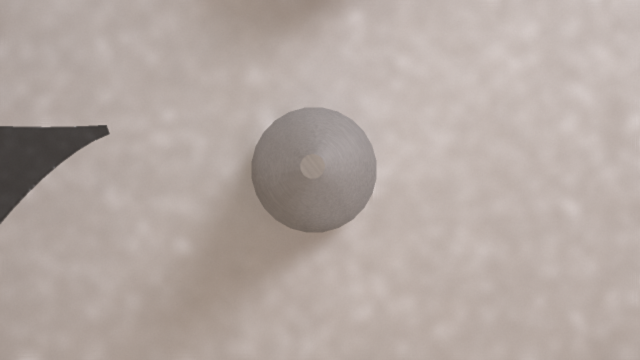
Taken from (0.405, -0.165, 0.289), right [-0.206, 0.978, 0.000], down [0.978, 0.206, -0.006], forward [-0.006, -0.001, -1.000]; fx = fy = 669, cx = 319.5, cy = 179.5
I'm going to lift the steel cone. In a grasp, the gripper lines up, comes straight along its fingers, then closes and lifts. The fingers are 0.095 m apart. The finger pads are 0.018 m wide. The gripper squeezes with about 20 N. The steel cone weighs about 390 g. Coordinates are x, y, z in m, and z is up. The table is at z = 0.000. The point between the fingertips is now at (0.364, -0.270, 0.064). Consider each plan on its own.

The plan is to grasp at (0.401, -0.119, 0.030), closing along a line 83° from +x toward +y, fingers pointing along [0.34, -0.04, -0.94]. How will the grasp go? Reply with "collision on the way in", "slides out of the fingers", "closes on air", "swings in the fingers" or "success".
collision on the way in

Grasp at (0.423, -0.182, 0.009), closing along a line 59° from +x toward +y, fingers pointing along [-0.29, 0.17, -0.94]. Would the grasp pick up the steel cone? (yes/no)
no

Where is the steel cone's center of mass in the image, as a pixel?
(313, 169)
